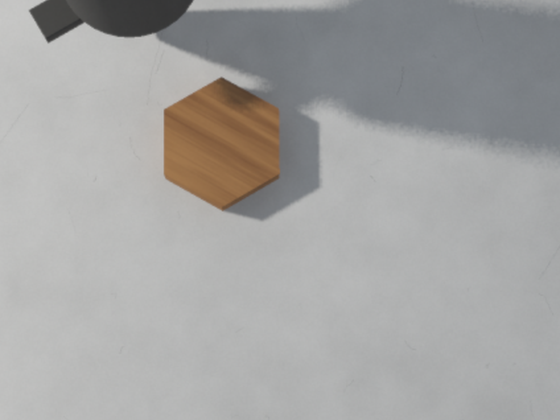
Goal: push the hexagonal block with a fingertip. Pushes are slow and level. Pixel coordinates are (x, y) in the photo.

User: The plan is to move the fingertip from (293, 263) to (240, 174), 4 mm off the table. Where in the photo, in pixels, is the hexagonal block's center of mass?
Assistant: (222, 144)

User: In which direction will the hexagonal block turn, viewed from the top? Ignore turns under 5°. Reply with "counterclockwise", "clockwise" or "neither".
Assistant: neither
